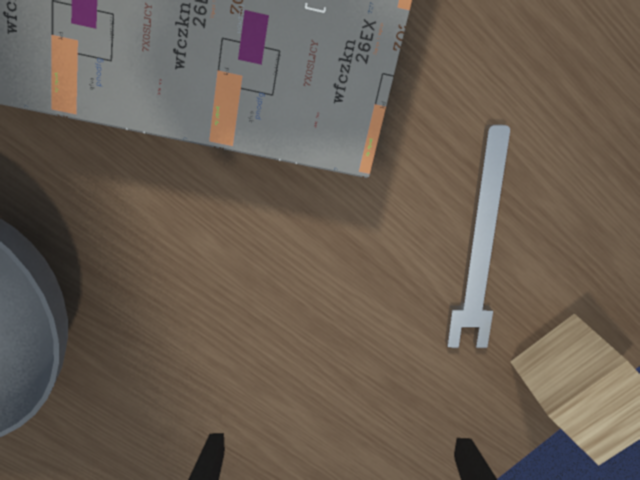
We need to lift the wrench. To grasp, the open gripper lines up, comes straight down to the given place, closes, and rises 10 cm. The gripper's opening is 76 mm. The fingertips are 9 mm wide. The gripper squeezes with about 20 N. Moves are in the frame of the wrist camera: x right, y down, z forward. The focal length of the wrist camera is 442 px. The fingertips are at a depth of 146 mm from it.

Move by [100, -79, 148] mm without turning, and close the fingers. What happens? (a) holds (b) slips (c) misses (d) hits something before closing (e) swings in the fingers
a
